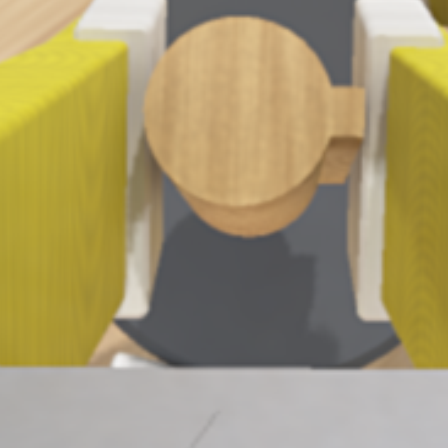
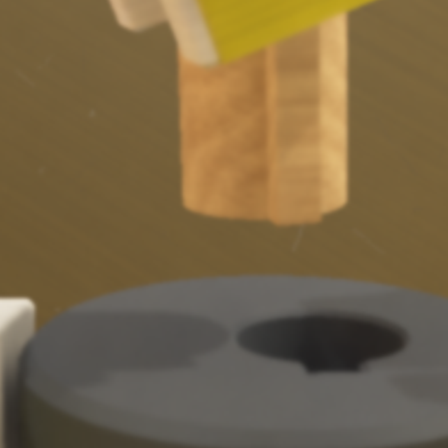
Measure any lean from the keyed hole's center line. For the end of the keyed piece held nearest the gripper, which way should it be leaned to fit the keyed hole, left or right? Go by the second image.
right

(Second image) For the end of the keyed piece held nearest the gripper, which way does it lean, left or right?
left

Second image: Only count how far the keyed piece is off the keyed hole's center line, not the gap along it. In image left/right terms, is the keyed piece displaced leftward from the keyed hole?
Yes

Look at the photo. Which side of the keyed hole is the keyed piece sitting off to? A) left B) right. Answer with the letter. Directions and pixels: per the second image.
A
